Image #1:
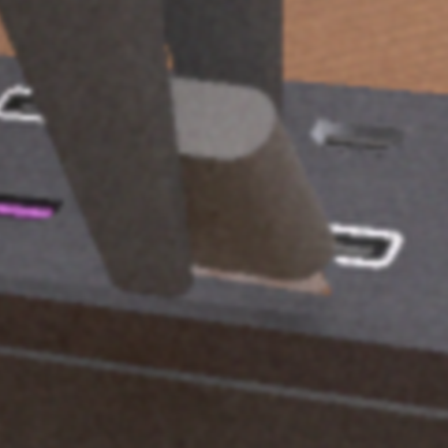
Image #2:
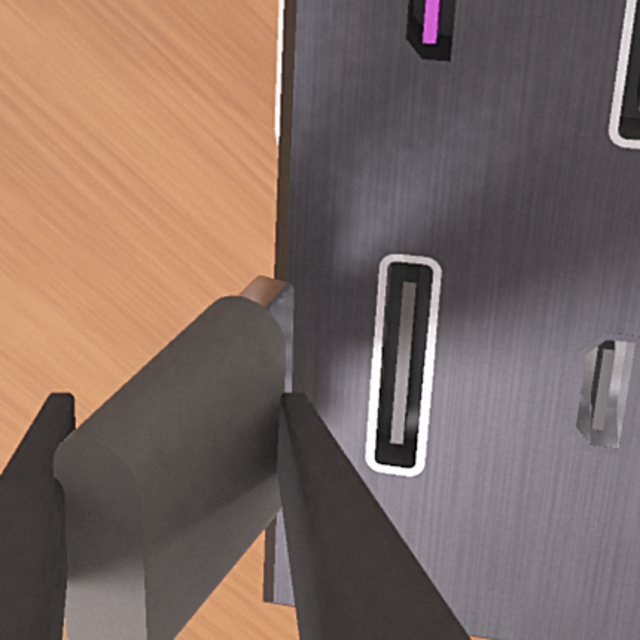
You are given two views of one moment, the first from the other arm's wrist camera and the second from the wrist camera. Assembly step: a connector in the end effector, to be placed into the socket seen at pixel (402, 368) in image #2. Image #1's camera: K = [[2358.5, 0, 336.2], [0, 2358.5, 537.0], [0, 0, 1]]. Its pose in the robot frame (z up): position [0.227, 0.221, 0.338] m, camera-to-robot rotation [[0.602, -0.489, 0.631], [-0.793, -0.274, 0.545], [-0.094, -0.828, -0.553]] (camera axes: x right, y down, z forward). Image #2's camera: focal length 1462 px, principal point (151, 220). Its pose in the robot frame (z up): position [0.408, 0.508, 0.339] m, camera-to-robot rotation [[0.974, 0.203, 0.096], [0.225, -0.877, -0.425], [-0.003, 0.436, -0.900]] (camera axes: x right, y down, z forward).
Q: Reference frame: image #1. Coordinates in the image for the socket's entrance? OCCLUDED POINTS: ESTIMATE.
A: (296, 239)

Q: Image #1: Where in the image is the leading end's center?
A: (241, 265)

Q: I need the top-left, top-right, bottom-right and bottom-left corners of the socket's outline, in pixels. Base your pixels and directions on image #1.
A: (214, 216), (397, 237), (383, 263), (199, 241)

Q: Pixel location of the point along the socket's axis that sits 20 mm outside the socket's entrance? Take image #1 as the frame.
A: (267, 129)

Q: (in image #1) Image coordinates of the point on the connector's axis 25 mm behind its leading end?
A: (187, 166)

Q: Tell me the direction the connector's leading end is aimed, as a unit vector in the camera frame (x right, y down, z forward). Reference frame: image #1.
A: [0.24, 0.41, 0.88]

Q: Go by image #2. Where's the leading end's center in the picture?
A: (274, 380)

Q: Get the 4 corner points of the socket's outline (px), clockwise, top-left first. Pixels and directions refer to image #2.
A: (387, 259), (434, 264), (416, 470), (372, 464)

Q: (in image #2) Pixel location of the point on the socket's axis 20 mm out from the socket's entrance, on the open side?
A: (384, 460)

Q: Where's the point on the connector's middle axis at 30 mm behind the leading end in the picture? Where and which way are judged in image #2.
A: (140, 523)

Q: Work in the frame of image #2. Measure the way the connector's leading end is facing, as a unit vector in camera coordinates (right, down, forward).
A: [0.53, -0.42, 0.74]

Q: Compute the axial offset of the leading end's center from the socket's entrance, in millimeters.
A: 7.7 mm

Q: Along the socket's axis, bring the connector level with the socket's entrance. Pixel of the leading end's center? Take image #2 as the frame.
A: (285, 348)

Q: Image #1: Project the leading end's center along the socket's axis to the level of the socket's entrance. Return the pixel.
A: (253, 306)

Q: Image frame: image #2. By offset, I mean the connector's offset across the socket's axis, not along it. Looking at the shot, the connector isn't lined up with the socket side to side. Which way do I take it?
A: Right

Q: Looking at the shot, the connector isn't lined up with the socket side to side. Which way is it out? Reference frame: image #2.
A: Left

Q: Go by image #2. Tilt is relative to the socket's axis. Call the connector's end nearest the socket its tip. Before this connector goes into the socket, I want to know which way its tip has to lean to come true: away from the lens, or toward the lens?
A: Away from the lens

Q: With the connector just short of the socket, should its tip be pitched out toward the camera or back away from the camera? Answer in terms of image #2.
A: Back away from the camera
